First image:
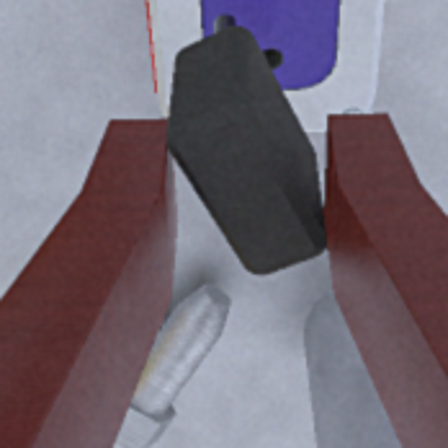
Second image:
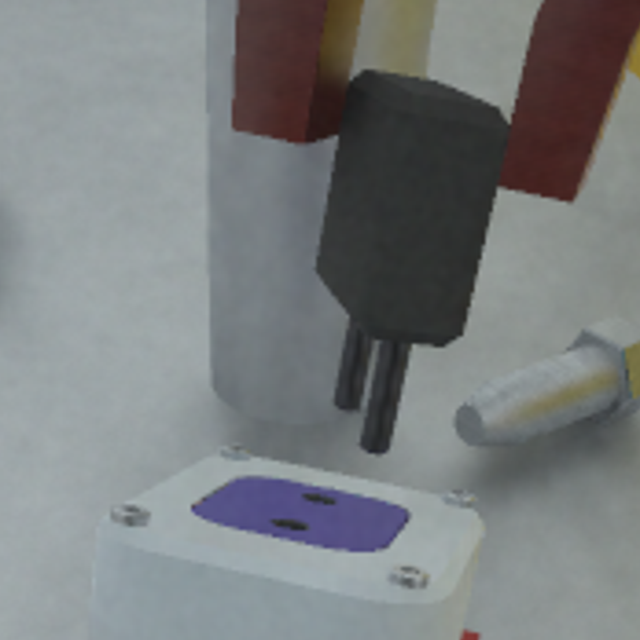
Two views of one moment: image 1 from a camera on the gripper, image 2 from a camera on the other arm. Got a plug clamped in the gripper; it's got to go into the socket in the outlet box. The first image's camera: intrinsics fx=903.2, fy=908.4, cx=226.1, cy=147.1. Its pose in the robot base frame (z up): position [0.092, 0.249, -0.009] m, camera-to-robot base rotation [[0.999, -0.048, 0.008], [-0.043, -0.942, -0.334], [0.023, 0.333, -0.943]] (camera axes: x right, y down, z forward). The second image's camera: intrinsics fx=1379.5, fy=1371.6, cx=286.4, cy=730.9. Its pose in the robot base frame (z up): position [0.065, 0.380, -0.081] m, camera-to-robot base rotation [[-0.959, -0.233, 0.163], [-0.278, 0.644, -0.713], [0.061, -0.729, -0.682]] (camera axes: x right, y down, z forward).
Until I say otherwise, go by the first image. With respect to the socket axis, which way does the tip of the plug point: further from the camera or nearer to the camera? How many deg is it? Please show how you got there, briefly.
If it were straight, the plug would be seen about 35° from end-on
It's seen about 29° from end-on
Its back end leans 35 - 29 = 6° nearer to the camera, so its tip points further from the camera
=> 6° further
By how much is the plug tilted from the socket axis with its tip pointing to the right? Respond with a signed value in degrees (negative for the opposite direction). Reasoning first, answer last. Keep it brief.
Tip at (246,61)
30 mm back along its center line: (248,145)
If it were straight, that would be at (255,159)
The difference has a component of 5.4 px to the left
At about 5.76 px/mm, that's 5.4 / 5.76 = 0.9 mm
Its back end leans asin(0.9 / 30) = 2° that way, so its tip points to the right
=> 2
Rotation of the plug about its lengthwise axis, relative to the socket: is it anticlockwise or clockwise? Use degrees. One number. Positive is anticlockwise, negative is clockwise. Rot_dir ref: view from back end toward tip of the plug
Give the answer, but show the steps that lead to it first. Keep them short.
Across its tip, its midline runs from (237,65) to (256,57)
Matched to the socket, that would run from (236,61) to (257,61)
So it's rolled about 25° anticlockwise
=> 25
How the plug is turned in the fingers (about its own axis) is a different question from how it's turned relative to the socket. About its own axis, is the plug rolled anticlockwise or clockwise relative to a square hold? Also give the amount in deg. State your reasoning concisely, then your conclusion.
Across its tip, its midline runs from (237,65) to (256,57)
Square in the fingers, that would run from (236,61) to (257,61)
So it's rolled about 25° anticlockwise
=> 25° anticlockwise
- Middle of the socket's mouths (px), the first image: (270,21)
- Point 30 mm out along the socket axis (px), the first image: (282,108)
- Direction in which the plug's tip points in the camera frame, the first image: [0.01, -0.56, 0.83]
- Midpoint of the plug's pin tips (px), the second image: (359,428)
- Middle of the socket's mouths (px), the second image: (305,511)
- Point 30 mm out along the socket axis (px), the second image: (339,306)
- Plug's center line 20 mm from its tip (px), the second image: (387,290)
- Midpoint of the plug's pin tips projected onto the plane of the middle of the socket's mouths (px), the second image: (343,518)
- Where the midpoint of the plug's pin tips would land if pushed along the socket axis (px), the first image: (243,24)
